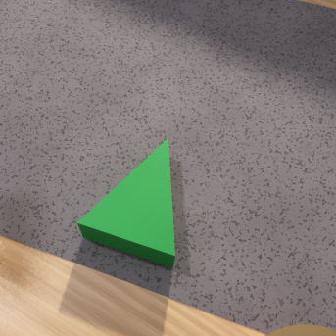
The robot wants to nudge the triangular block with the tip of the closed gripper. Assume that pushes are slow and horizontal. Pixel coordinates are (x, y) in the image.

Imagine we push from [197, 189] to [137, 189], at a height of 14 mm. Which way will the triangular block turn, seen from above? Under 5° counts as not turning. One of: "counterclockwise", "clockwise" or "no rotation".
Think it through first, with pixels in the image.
In the image, it goes mostly left.
The center of mass is at [141, 209].
The push's line passes above the center of mass.
Pushing left, above the center of mass, turns it counterclockwise.
Answer: counterclockwise
